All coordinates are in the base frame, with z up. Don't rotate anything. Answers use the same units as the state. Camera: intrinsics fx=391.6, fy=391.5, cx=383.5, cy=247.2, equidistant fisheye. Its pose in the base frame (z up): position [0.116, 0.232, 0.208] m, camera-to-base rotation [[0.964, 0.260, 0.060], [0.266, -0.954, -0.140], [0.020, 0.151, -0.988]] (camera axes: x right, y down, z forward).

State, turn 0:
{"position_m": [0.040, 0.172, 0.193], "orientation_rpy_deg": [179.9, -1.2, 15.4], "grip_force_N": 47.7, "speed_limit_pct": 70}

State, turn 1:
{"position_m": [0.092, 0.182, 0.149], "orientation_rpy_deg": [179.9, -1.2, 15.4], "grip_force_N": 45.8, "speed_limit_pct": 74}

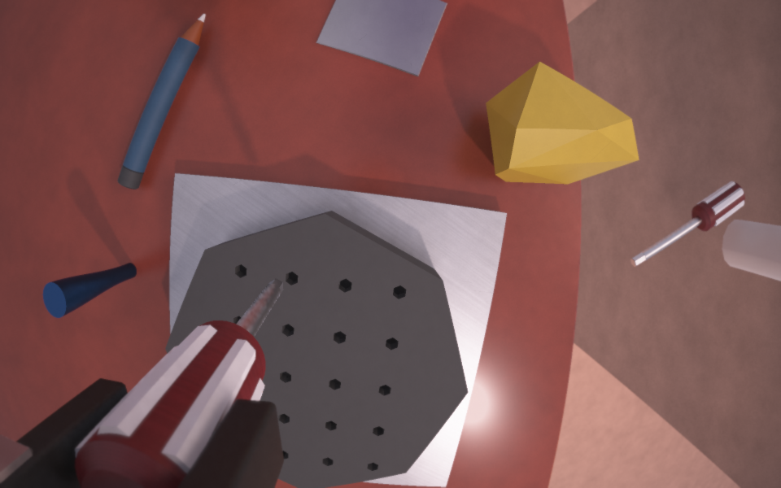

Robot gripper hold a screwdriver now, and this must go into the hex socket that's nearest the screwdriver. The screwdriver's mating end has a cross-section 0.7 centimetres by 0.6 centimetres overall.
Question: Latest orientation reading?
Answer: [179.9, -1.2, 15.4]

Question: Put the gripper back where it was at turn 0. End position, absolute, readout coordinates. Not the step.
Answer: [0.040, 0.172, 0.193]

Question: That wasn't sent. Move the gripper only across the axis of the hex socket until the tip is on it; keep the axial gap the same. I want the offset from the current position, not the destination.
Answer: [0.001, -0.004, 0.000]
